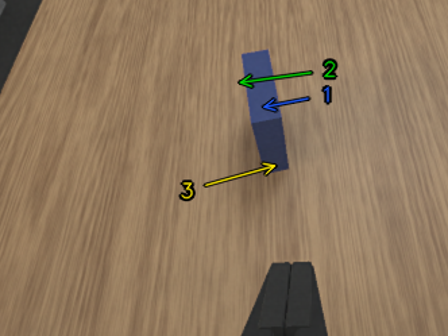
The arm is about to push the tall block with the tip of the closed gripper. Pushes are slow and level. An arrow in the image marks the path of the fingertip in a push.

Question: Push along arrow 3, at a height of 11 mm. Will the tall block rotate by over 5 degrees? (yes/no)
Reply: yes
